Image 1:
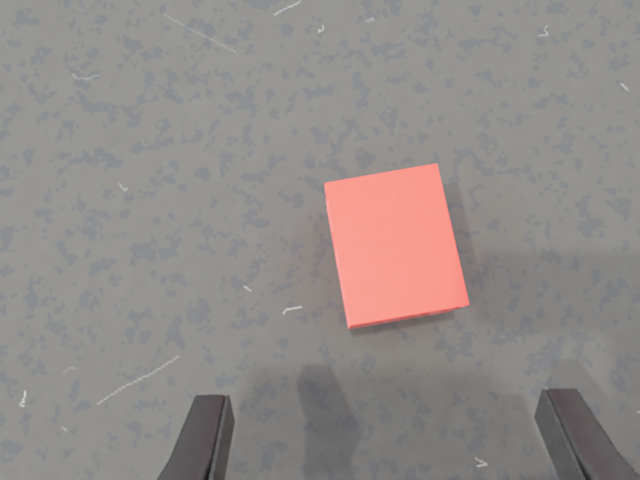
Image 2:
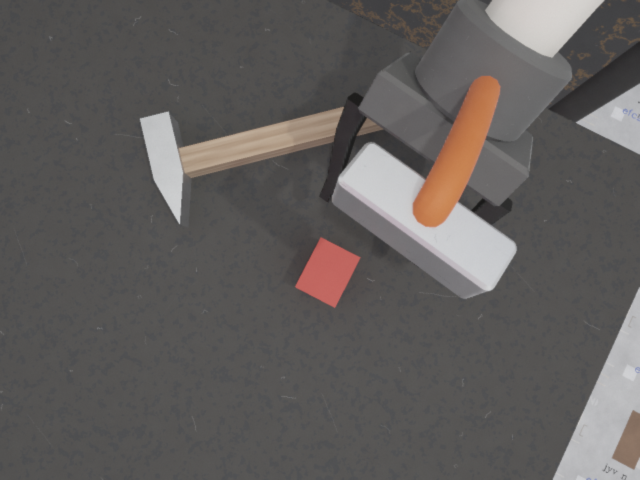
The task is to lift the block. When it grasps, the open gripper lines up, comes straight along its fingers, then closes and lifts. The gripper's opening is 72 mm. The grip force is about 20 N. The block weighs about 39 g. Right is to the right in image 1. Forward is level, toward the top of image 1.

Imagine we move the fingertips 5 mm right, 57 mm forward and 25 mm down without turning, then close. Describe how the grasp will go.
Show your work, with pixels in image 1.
Open fingertips: (270, 205) and (506, 198)
Their height above the table: 26 mm
Way in: clear.
The fingers overlap it by 11 mm from their tips.
Width at the pads: 36 mm
Once gripped, the pads press on it about 10° from head-on.
Weight: about 39 g
Center of mass: (389, 251)
The pads can hold that.
Answer: It's held firmly, and lifts cleanly.

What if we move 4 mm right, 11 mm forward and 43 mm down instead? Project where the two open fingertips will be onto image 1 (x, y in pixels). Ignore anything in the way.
(274, 358) and (498, 353)

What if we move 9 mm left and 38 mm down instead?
(227, 394) and (461, 390)

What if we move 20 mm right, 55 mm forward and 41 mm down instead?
(321, 224) and (537, 218)

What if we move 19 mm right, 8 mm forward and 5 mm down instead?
(312, 372) and (605, 366)

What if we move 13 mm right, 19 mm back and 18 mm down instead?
(291, 477) and (567, 473)

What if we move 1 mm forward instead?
(232, 402) and (536, 396)
